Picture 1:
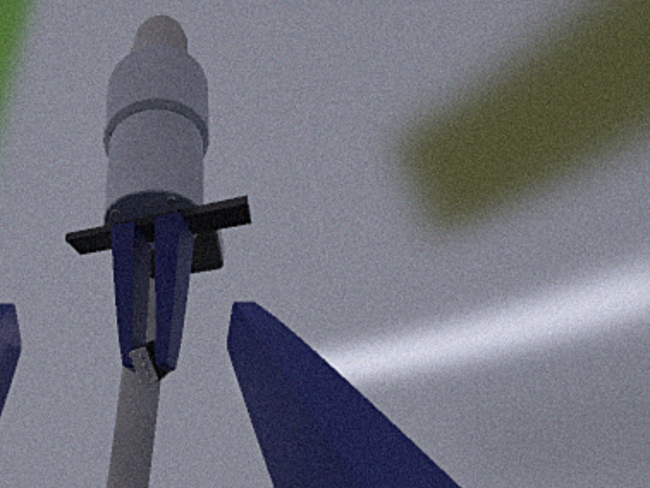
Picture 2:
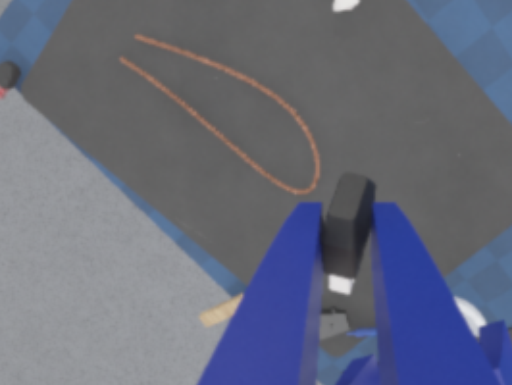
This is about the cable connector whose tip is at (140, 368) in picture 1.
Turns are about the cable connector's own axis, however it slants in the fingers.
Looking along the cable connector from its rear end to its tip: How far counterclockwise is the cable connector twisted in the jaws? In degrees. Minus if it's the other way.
-16

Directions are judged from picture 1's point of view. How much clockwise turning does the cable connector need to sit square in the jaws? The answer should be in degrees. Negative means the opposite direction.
16

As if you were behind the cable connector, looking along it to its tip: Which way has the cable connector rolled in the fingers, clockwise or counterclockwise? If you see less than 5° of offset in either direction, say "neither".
clockwise

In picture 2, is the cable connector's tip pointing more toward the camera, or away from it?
away

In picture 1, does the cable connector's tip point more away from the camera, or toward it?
toward

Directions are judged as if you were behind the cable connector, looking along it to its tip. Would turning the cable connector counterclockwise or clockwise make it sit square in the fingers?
counterclockwise
